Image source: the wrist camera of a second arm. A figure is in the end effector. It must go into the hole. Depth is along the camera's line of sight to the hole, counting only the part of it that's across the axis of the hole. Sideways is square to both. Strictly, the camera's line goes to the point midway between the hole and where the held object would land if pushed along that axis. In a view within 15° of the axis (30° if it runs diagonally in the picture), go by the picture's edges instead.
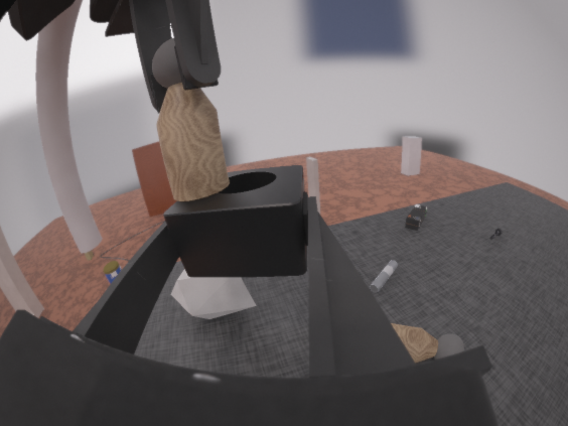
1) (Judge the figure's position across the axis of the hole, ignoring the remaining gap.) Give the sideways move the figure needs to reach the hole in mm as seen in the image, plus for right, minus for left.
+21 mm
